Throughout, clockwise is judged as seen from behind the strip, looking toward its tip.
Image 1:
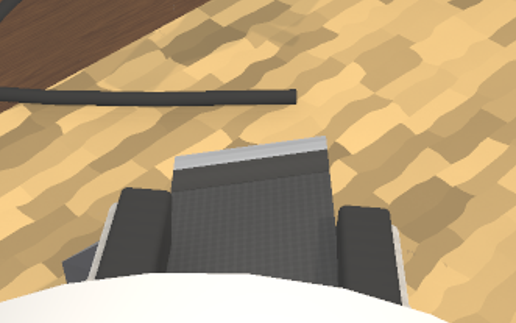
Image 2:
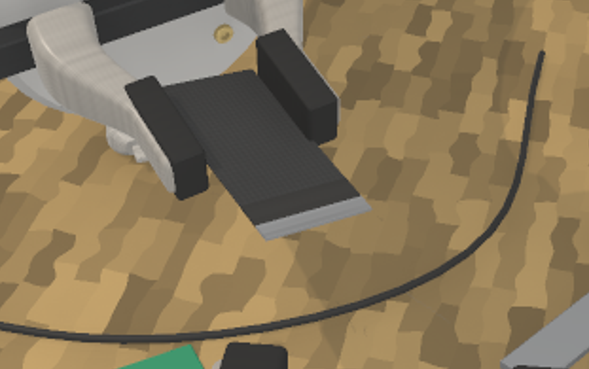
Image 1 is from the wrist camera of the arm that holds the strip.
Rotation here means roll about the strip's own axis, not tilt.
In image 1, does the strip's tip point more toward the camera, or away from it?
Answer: Away

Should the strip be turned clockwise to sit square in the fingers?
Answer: Yes
